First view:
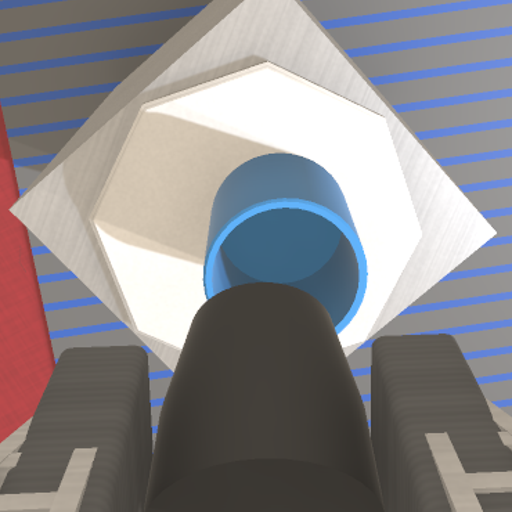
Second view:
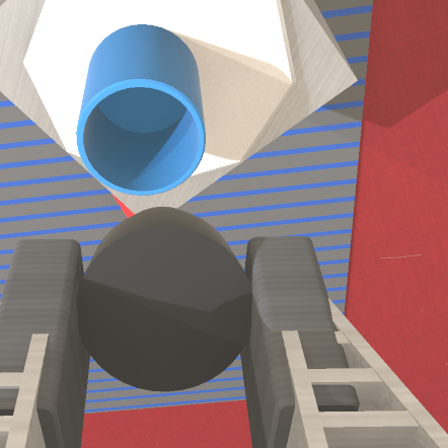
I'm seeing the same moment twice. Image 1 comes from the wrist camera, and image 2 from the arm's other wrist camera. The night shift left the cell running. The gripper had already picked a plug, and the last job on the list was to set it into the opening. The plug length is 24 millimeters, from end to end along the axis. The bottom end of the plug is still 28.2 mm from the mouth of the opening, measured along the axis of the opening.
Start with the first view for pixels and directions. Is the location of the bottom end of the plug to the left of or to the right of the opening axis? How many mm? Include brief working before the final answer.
Leading end at [261, 333], opening at [285, 278]
Gap along the axis ≈ 28.2 mm
Pushed straight in, it lands at [259, 247]
Its miss has a component of 24.4 px to the left
Scale that way ≈ 6.7 px/mm
Offset = 24.4 / 6.7 = 3.6 mm
Final answer: Left, 3.6 mm

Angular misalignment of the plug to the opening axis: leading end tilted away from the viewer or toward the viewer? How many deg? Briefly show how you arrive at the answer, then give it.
If it were straight, the plug would be seen about 26° from end-on
It's seen about 48° from end-on
Its back end leans 48 - 26 = 22° away from the viewer, so its leading end points toward the viewer
Final answer: Toward, 22 degrees

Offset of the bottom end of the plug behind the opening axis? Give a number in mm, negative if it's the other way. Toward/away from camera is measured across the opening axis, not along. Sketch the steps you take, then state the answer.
The first view: leading end at [261, 333], opening at [285, 278]
The second view: leading end at [162, 256], opening at [141, 142]
Let g be the gap along the axis, d the offset away from the first view's camera, and s the offset to the right in the first view
s ≈ -3.6 mm
In the first view it looks 6.0 mm out along the axis: 0.39 g + 0.92 d + 0.03 s = 6.0
In the second view it looks 18.0 mm out along the axis: 0.49 g - 0.87 d + 0.1 s = 18.0
Solving: g = 28.1 mm, d = -5.3 mm
Final answer: -5.3
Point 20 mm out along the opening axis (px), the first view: [292, 339]
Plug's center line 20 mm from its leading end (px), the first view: [264, 492]
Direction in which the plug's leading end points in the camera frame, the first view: [-0.04, -0.56, 0.83]
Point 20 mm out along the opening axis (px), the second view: [138, 202]
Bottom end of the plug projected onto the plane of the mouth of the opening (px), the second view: [161, 165]
